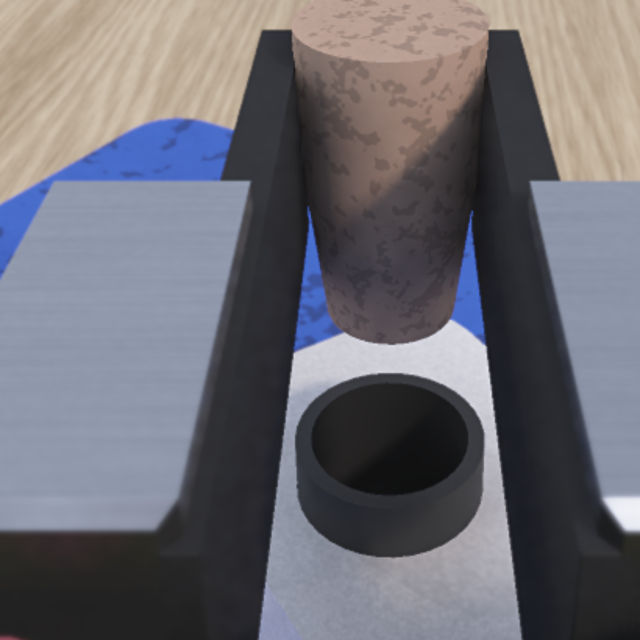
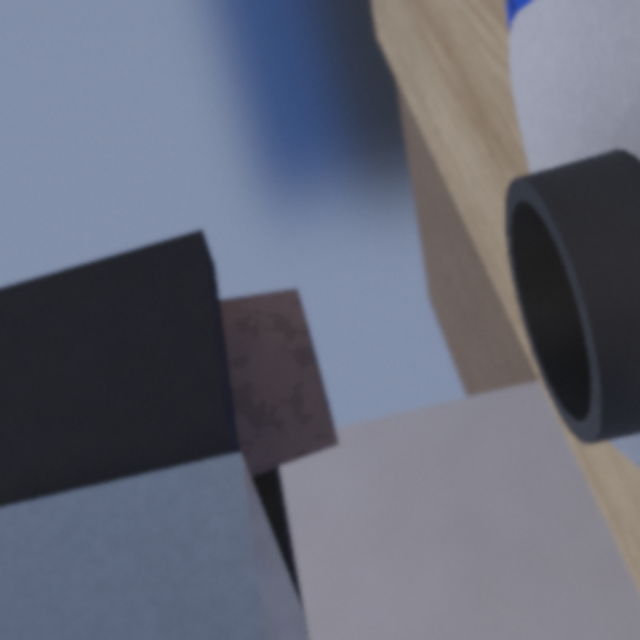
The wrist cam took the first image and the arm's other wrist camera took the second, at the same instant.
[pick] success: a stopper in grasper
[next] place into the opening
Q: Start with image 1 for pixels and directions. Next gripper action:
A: It's lined up and straight, so push it straight in.
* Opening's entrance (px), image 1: (389, 435)
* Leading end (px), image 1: (390, 304)
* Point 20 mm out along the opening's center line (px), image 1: (389, 294)
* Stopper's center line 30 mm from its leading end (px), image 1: (390, 50)
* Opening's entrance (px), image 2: (548, 311)
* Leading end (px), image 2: (318, 365)
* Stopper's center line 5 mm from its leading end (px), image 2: (260, 380)
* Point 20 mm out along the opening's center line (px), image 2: (302, 372)
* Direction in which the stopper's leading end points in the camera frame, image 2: [0.94, -0.25, -0.22]
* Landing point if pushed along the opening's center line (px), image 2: (547, 308)
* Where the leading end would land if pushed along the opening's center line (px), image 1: (390, 434)

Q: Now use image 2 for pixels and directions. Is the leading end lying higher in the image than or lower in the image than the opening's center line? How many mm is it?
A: Higher, 0.2 mm
